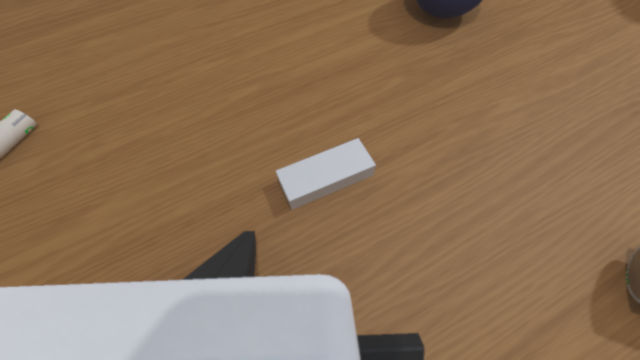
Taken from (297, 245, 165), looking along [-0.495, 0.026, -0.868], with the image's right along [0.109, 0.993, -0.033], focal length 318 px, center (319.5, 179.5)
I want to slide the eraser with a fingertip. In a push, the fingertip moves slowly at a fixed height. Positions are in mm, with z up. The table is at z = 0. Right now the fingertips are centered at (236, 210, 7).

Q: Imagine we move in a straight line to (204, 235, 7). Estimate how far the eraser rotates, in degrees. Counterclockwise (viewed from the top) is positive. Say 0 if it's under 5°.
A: -11
